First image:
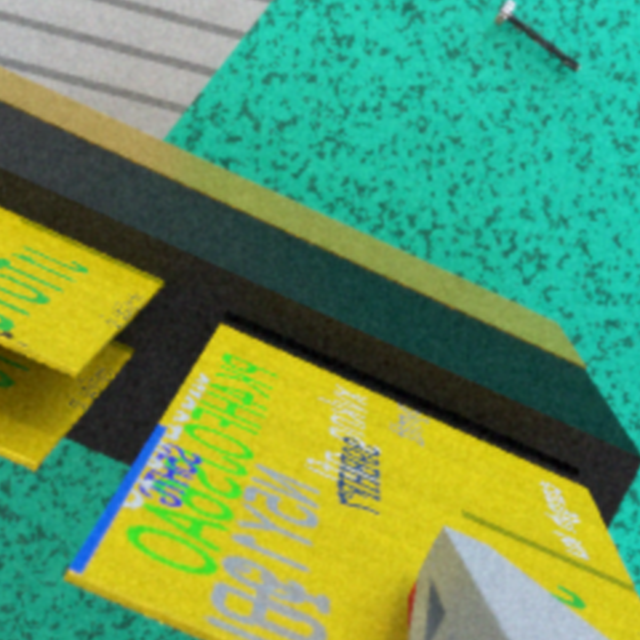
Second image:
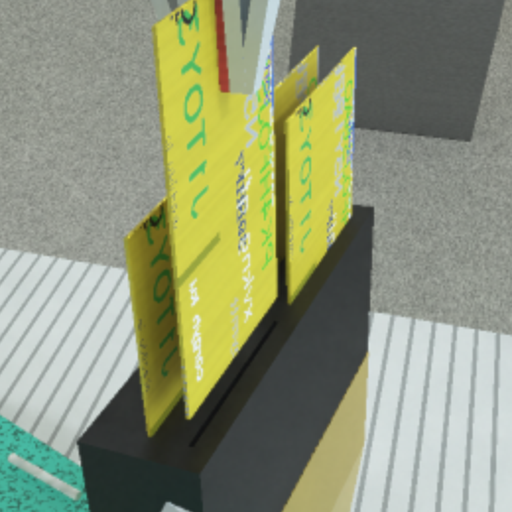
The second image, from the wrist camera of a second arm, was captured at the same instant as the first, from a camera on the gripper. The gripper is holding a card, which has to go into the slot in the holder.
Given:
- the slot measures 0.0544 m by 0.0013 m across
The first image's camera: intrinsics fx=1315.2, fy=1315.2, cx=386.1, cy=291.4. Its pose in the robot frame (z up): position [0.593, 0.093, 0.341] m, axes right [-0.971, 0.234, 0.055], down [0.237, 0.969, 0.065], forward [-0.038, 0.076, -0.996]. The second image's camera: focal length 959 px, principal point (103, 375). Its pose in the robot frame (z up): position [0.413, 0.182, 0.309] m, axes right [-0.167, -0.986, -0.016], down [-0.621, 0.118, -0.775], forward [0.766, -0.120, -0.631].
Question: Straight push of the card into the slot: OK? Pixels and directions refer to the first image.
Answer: Yes. It's lined up and straight, so guide it straight in.
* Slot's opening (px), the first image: (403, 394)
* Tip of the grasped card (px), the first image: (404, 409)
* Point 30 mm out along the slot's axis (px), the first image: (408, 458)
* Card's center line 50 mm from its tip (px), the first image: (413, 544)
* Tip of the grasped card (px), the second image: (235, 353)
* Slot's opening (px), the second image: (236, 379)
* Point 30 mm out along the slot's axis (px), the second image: (231, 273)
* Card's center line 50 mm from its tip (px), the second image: (225, 159)
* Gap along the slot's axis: 7.7 mm
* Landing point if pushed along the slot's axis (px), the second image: (236, 379)
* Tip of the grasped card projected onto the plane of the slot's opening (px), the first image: (403, 395)
